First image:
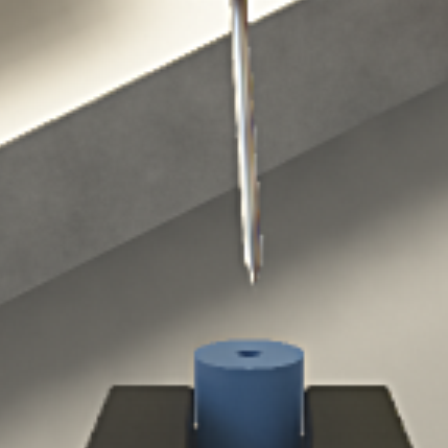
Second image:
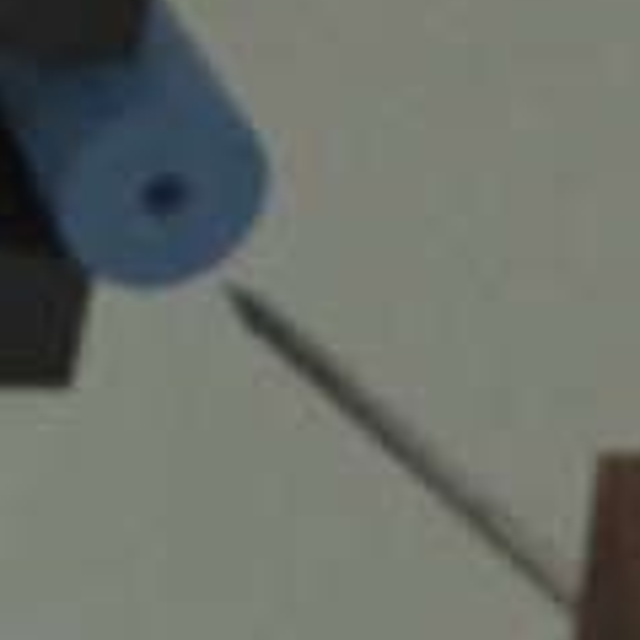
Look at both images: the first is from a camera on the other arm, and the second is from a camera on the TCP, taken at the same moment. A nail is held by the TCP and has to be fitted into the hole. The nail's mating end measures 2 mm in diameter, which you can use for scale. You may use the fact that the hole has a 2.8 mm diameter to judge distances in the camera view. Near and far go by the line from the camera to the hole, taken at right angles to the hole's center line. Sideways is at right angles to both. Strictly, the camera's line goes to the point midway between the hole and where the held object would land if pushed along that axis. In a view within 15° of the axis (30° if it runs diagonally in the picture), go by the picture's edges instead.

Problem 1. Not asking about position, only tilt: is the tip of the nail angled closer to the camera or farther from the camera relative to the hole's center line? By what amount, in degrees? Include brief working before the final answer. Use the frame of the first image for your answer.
If it were straight, the nail would be seen about 78° from end-on
It's seen about 93° from end-on
Its back end leans 93 - 78 = 15° farther from the camera, so its tip points closer to the camera
Final answer: Closer, 15 degrees
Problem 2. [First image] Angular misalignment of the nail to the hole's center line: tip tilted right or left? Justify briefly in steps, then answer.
Tip at [254, 285]
20 mm back along its center line: [244, 105]
If it were straight, that would be at [255, 101]
The difference has a component of 11.1 px left
At about 9.08 px/mm, that's 11.1 / 9.08 = 1.2 mm
Its back end leans asin(1.2 / 20) = 3° that way, so its tip points right
Final answer: Right
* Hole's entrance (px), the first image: [249, 353]
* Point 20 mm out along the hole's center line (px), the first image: [249, 176]
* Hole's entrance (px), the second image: [166, 195]
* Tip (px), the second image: [224, 284]
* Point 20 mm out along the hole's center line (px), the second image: [292, 417]
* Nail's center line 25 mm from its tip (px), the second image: [541, 563]
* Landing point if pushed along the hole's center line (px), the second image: [179, 205]
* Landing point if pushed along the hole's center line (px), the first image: [254, 351]
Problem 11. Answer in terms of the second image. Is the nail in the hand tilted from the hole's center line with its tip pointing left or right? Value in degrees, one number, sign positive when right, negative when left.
-15
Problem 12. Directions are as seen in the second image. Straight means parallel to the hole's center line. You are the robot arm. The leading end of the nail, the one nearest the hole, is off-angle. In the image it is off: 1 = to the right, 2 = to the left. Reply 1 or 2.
2
